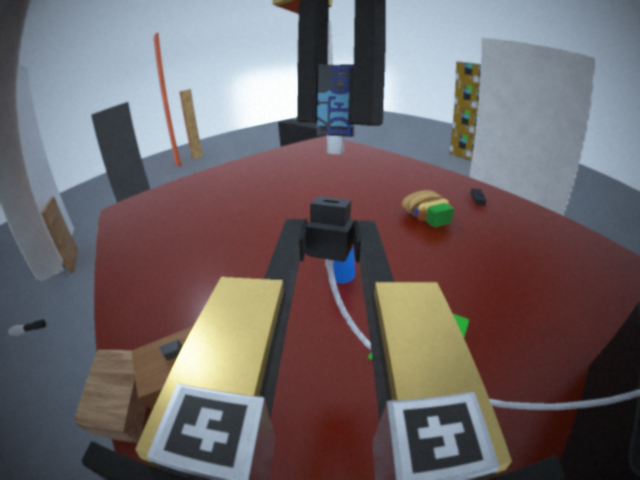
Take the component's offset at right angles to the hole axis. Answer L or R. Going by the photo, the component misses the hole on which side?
R
